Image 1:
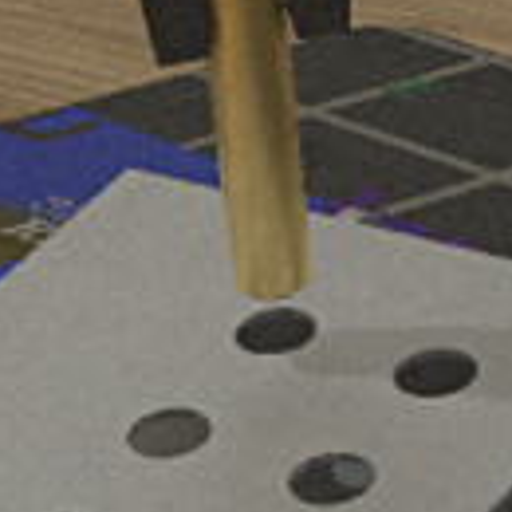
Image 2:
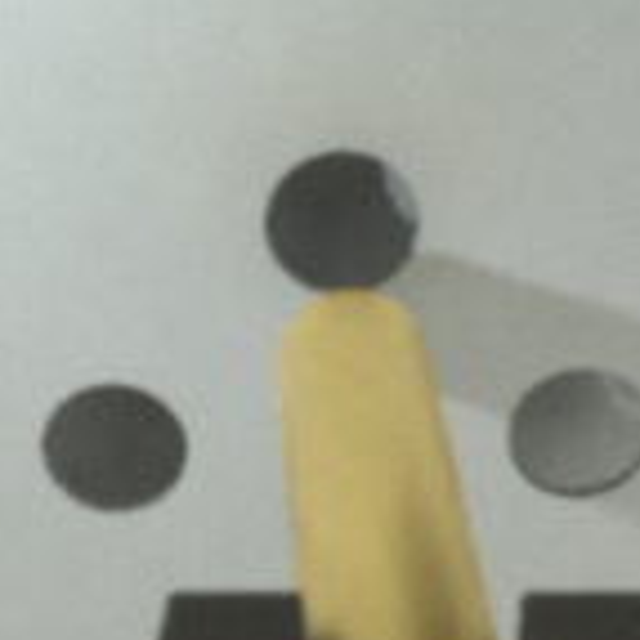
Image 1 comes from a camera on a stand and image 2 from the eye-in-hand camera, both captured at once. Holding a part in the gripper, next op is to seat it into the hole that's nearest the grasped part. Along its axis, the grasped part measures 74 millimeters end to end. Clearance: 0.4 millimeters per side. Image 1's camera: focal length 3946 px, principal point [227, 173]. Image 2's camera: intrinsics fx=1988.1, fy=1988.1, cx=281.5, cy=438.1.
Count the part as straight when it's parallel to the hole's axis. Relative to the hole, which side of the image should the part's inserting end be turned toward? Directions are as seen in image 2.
Right

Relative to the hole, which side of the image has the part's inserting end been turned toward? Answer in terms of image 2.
Left

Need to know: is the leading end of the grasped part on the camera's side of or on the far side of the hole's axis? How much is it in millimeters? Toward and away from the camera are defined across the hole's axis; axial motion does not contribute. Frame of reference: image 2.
6.0 mm to the far side

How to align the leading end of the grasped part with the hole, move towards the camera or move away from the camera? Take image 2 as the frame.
Towards
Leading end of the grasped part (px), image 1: [273, 284]
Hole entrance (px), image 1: [275, 331]
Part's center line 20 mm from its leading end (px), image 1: [261, 172]
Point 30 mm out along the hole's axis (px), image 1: [249, 168]
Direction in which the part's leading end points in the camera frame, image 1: [0.10, 0.85, 0.51]
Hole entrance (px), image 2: [342, 224]
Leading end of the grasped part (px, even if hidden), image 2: [348, 353]
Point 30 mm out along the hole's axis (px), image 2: [353, 384]
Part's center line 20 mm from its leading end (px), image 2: [368, 475]
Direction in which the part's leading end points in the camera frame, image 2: [-0.04, -0.47, 0.88]
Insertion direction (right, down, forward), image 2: [0.00, -0.47, 0.88]
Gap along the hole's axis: 12.5 mm
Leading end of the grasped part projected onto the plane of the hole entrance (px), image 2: [344, 289]
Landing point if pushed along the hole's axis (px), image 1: [283, 351]
